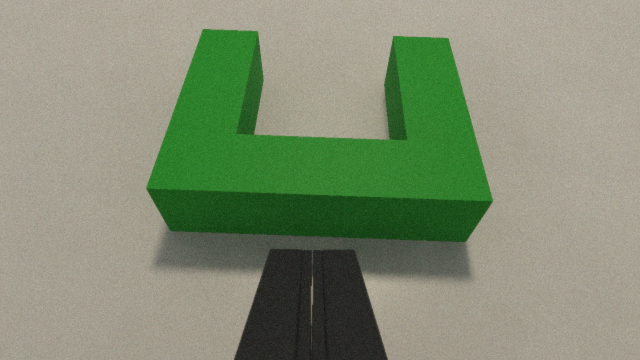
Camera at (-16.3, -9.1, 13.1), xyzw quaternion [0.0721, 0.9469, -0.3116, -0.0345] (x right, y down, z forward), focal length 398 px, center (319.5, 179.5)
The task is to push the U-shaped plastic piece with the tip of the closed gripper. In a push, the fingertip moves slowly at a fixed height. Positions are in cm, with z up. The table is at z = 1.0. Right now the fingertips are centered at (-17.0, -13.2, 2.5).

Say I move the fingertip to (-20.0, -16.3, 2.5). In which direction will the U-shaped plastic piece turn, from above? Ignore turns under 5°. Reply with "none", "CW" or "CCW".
CCW
